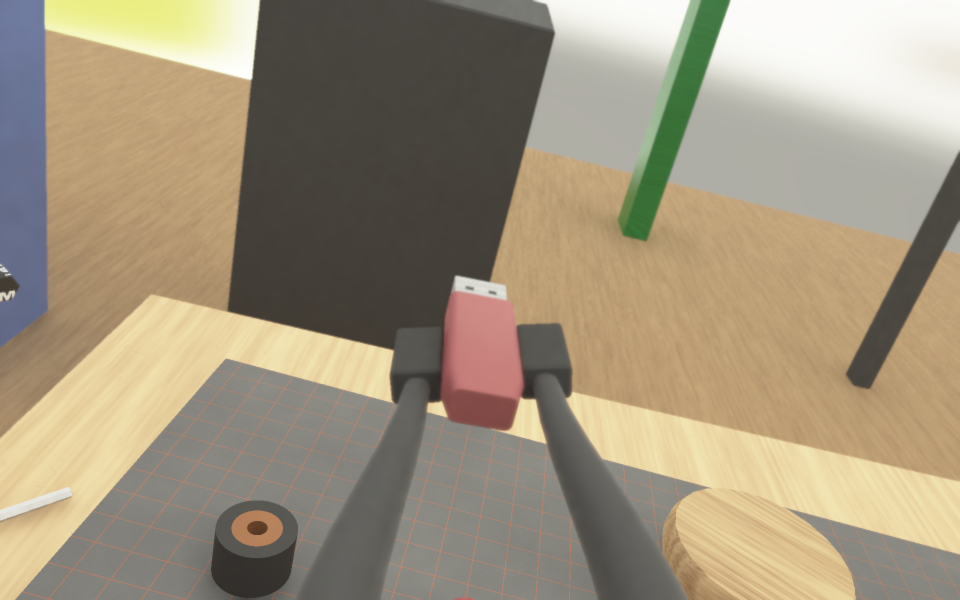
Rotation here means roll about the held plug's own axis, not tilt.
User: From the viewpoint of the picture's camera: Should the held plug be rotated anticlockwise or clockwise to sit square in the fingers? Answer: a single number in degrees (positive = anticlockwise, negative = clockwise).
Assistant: 14
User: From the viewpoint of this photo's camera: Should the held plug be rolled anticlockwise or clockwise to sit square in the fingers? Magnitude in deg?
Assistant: 14° anticlockwise
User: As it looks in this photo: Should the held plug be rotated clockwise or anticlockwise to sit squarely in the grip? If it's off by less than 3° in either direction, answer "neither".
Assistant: anticlockwise
